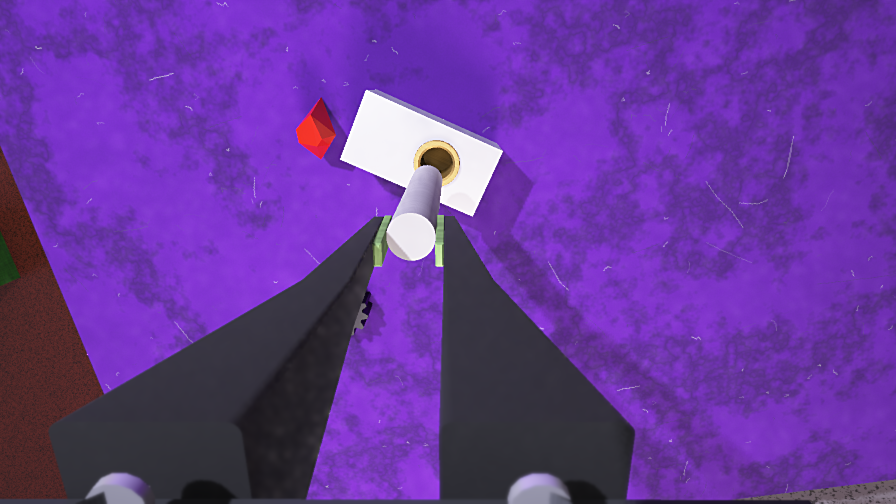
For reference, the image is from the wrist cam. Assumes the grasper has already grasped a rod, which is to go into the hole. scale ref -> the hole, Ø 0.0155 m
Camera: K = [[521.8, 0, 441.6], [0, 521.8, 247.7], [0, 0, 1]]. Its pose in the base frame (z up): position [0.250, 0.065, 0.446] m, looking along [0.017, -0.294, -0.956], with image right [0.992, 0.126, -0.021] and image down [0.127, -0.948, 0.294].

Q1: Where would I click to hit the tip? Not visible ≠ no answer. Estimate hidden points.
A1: [427, 180]
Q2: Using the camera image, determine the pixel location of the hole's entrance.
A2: [436, 164]
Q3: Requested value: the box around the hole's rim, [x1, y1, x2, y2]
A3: [420, 147, 452, 180]
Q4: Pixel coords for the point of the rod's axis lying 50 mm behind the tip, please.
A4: [419, 205]
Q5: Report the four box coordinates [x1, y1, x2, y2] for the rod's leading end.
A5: [411, 165, 442, 195]
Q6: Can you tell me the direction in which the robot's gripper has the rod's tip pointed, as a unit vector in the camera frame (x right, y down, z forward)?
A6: [0.02, -0.29, 0.96]
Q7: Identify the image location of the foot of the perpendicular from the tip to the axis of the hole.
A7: [434, 172]
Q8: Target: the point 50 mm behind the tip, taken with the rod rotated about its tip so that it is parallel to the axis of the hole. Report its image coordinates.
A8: [419, 205]
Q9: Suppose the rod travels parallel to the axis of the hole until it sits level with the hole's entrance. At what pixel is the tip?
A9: [429, 171]
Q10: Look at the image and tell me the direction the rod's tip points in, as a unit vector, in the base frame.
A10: [0.00, 0.00, -1.00]
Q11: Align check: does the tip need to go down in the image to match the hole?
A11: No
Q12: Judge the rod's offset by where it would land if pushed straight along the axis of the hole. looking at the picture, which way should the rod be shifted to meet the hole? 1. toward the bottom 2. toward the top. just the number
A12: 2
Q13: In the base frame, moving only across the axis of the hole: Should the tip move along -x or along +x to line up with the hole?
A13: +x
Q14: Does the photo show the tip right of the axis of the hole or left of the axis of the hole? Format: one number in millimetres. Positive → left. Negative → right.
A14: 3
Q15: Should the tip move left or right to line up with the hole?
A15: Right
